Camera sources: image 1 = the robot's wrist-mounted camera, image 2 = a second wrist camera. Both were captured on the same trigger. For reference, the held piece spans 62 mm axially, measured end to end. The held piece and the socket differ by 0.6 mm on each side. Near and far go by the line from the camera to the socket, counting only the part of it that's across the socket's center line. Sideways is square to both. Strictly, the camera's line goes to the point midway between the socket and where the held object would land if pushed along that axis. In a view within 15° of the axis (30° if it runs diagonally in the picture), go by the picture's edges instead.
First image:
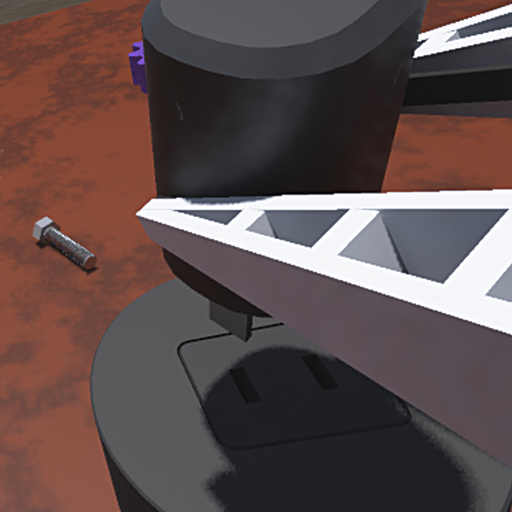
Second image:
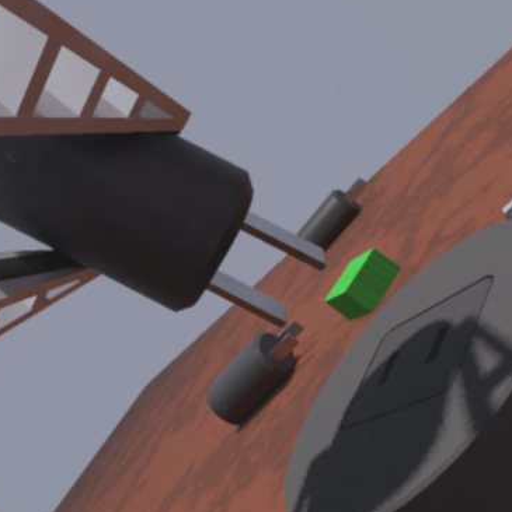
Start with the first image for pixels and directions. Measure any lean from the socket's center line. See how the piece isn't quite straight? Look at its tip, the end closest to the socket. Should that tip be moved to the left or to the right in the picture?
Right
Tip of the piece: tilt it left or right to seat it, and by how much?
Right by 4.2°
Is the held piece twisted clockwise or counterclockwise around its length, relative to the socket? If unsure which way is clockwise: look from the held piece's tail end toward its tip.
counterclockwise
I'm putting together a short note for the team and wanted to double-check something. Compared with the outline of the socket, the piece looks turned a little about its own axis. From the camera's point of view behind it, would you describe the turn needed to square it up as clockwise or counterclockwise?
Clockwise
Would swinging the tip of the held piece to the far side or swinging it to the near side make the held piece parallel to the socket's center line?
near side
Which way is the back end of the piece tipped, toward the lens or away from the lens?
Toward the lens
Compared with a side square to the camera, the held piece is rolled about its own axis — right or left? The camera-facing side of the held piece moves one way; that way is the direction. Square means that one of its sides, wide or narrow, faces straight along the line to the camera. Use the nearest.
left
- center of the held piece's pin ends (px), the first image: (253, 304)
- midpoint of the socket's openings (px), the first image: (281, 378)
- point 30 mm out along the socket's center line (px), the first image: (274, 254)
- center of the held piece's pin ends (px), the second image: (304, 289)
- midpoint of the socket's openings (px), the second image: (411, 356)
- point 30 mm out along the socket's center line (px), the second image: (262, 245)
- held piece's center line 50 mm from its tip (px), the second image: (48, 158)
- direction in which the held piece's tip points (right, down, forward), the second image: [0.89, 0.46, -0.02]
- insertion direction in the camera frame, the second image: [0.79, 0.60, -0.13]
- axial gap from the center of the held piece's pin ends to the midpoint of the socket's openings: 19.6 mm
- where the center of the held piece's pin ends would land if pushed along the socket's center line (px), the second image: (399, 360)
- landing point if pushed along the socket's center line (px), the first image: (260, 380)
